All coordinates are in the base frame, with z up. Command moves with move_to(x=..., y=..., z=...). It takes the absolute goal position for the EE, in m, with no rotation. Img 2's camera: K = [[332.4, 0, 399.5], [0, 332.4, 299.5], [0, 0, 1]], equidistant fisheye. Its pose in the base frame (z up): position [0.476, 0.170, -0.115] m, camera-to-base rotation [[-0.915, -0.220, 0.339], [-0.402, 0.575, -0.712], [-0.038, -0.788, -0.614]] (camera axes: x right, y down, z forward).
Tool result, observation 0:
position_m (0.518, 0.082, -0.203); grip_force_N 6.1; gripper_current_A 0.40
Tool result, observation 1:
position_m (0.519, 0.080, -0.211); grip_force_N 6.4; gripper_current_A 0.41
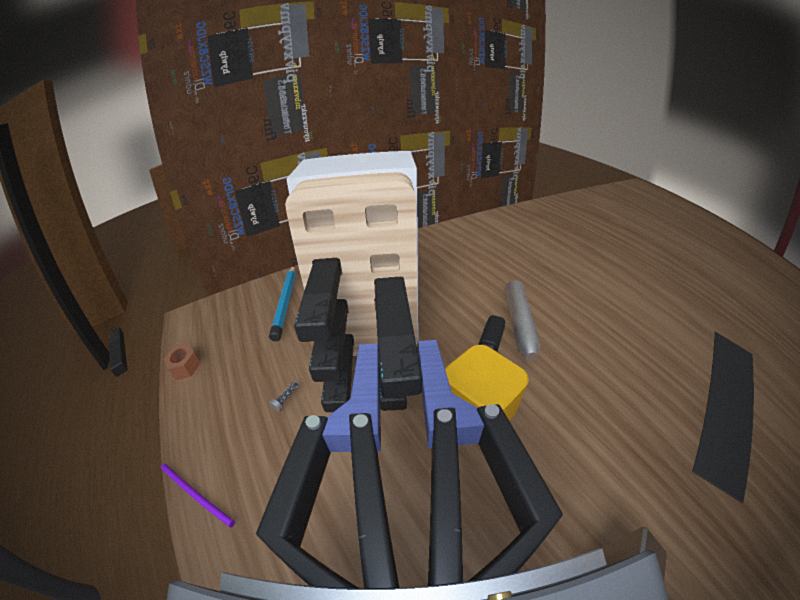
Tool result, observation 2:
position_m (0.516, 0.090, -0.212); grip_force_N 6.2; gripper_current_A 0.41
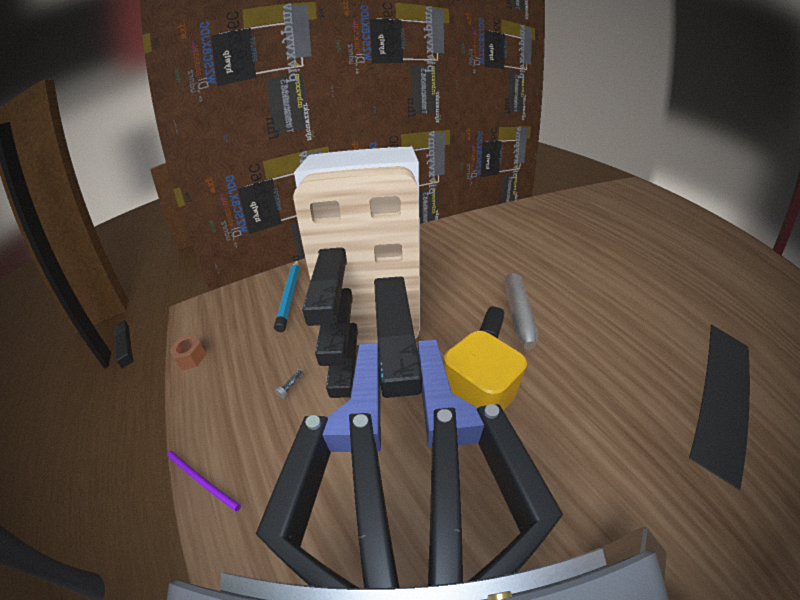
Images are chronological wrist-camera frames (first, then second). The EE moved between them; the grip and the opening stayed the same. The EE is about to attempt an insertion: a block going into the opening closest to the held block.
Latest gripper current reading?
0.41 A
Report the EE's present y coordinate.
0.090 m
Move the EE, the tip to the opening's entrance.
move_to(x=0.530, y=0.062, z=-0.212)
